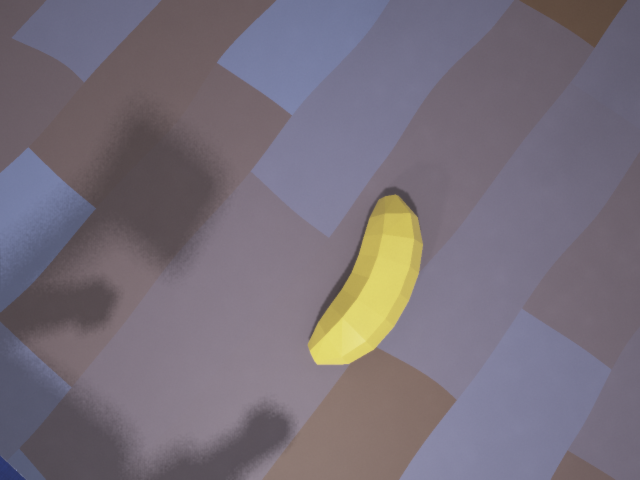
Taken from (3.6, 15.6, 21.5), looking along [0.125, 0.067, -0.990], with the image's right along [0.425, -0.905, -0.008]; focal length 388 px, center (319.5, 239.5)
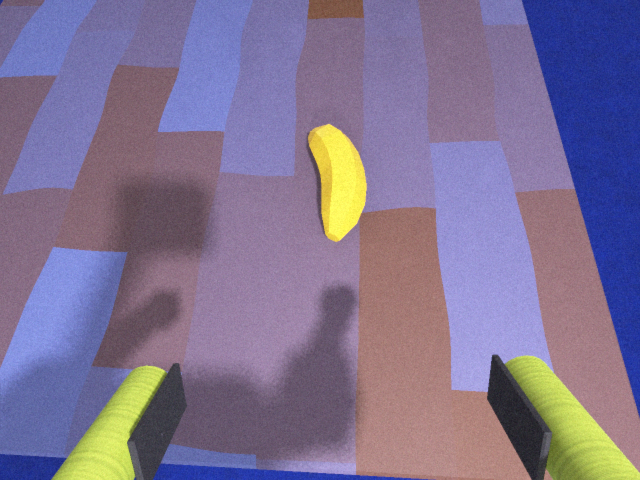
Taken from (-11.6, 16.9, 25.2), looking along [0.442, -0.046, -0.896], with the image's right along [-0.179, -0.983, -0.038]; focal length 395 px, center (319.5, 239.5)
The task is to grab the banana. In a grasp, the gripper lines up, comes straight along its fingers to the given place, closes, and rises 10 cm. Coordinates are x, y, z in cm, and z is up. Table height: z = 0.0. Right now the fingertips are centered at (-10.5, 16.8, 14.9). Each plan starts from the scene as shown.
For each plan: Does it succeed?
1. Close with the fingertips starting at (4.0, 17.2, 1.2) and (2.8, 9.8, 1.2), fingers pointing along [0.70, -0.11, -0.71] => Yes
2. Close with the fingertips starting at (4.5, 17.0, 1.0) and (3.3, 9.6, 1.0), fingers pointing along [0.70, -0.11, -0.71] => Yes
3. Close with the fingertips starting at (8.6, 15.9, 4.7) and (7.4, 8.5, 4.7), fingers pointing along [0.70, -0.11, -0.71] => No
